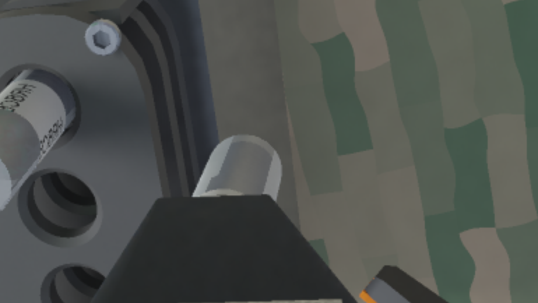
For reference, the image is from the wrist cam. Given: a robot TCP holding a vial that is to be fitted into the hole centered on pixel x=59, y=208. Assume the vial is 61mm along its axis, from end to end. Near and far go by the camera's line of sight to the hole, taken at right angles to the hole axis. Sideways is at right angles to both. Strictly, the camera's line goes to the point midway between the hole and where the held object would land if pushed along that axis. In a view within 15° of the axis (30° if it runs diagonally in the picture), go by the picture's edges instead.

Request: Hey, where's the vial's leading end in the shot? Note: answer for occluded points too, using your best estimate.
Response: (245, 168)

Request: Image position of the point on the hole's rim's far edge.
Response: (46, 236)

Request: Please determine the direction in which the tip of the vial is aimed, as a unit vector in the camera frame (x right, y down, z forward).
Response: [0.18, -0.38, 0.91]

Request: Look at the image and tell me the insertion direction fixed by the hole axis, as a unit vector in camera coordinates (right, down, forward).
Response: [0.20, -0.46, 0.86]

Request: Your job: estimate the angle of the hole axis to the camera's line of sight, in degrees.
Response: 32 deg

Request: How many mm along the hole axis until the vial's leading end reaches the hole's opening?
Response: 5 mm

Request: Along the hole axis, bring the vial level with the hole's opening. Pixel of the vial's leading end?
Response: (249, 157)

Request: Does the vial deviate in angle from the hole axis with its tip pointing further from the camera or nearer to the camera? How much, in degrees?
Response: Further, 6 deg

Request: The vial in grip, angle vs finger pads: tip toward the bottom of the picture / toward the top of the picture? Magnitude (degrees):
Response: Down, 5 deg

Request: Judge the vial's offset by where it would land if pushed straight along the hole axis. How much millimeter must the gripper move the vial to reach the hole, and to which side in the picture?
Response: 28 mm to the left

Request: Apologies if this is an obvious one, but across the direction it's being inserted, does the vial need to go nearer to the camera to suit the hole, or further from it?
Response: further

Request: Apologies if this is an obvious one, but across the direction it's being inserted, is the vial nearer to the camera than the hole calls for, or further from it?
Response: nearer
